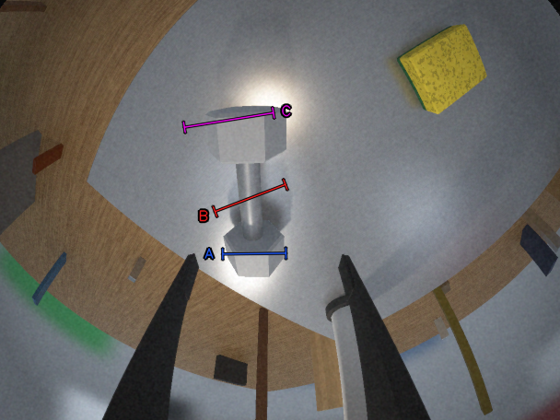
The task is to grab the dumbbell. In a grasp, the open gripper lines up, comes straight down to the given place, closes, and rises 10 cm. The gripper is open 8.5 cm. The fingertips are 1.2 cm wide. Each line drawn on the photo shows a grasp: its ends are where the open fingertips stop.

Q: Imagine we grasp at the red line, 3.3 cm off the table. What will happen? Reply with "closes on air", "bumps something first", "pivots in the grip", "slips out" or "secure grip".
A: slips out
